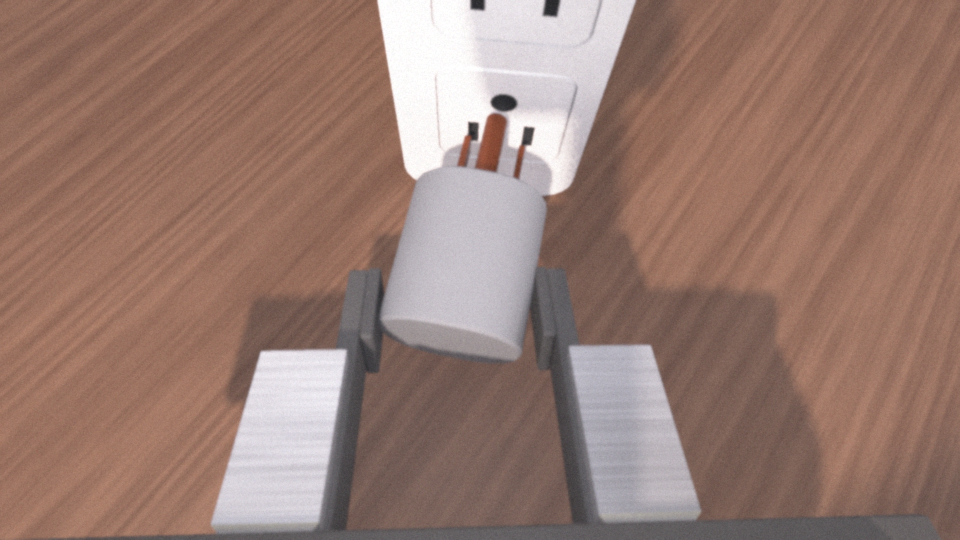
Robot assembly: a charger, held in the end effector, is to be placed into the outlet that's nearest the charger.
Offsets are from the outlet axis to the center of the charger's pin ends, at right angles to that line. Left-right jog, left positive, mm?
-1 mm

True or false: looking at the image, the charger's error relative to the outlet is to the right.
False

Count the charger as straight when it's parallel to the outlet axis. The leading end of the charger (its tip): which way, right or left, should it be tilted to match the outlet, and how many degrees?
Left, 7°

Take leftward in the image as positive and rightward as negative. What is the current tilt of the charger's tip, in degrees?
-7°

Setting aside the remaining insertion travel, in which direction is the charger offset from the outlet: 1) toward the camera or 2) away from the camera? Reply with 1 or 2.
2

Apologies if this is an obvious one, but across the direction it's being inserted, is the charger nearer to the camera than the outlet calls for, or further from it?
further
